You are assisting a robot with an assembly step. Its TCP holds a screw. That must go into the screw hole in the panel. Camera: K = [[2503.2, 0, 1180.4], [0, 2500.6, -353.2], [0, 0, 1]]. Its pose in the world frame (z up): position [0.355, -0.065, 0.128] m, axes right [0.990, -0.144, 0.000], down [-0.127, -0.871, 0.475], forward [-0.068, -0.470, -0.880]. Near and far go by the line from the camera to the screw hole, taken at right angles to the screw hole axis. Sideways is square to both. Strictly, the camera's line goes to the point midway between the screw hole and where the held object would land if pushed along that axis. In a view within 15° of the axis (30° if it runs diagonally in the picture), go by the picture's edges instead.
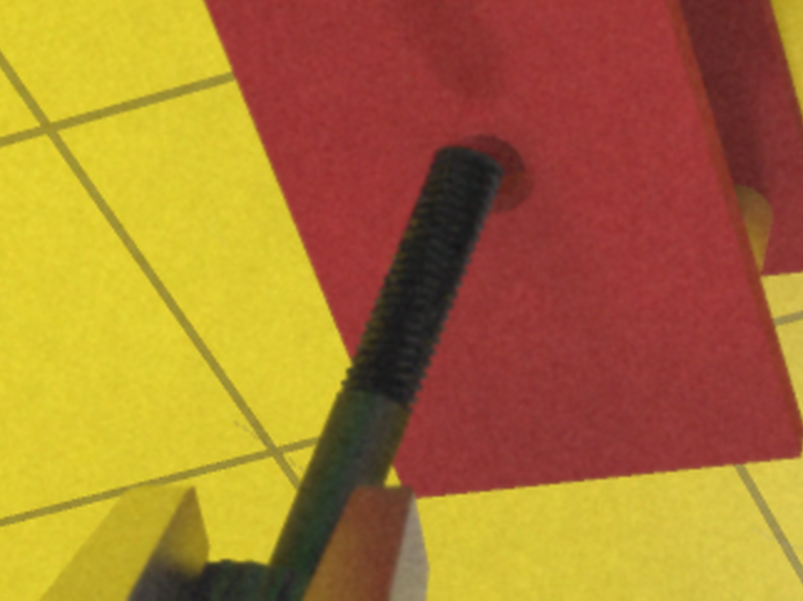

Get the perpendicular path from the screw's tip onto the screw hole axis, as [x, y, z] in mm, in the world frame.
[-1.2, -3.4, 0.0]
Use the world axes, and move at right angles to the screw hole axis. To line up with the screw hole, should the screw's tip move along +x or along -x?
-x
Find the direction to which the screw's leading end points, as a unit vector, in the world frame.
[0.24, 0.36, -0.90]
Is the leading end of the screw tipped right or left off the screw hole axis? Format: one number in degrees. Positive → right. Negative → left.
1
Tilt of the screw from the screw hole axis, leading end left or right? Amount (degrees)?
1° right
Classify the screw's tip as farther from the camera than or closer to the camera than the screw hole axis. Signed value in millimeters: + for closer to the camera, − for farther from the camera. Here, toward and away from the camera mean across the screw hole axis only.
3.5
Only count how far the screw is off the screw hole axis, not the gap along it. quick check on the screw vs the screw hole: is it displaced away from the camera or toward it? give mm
toward the camera, 3.5 mm
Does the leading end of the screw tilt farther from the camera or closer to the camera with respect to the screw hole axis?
closer
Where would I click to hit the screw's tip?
[471, 161]
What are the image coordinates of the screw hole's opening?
[482, 173]
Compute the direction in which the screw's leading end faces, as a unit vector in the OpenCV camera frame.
[0.19, -0.78, 0.60]
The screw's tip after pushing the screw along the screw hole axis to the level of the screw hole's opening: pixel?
[485, 123]
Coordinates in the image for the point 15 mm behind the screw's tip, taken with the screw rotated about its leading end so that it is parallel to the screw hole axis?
[394, 362]
